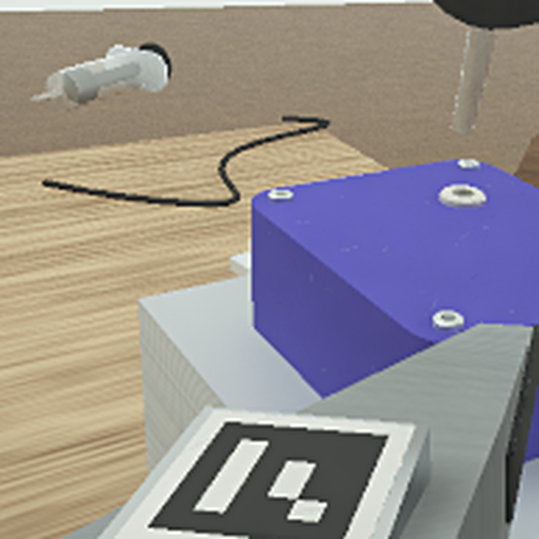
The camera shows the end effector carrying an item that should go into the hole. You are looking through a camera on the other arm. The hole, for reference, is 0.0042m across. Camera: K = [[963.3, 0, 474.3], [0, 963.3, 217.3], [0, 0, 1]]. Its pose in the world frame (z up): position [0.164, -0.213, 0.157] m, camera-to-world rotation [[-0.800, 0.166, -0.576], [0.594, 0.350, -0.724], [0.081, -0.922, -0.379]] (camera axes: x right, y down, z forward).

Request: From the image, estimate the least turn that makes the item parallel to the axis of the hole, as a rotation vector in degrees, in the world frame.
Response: [7, 3, 0]
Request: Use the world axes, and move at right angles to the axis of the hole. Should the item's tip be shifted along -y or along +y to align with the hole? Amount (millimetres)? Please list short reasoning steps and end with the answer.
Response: Move right ≈ 0.9 mm, along [-0.79, 0.61, 0.00]
Move farther from the camera ≈ 41.6 mm, along [-0.61, -0.79, 0.00]
y: 0.9 × 0.61 + 41.6 × -0.79 = -32.3 mm
Answer: 32.3 mm -y
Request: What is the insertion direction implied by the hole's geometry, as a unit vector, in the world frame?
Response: [0.00, 0.00, -1.00]
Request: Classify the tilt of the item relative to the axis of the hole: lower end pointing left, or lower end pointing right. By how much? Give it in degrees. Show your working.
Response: Lower end at (462, 129)
10 mm back along its center line: (477, 55)
If it were straight, that would be at (468, 53)
The difference has a component of 9.2 px right
At about 8.0 px/mm, that's 9.2 / 8.0 = 1.2 mm
Its rear end leans asin(1.2 / 10) = 7° that way, so its lower end points left
Answer: 7° left
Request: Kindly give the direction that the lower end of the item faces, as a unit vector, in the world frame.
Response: [0.05, -0.12, -0.99]
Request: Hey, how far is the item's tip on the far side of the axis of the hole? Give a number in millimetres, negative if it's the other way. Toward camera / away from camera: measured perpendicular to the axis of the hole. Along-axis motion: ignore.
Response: -41.6
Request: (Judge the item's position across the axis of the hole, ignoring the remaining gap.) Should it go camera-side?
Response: No.
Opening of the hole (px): (463, 192)
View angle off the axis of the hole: 69°
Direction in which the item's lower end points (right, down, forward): [-0.19, 0.88, 0.44]
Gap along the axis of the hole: 24.6 mm
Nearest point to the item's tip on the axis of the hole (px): (474, 57)
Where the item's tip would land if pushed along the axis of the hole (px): (448, 298)
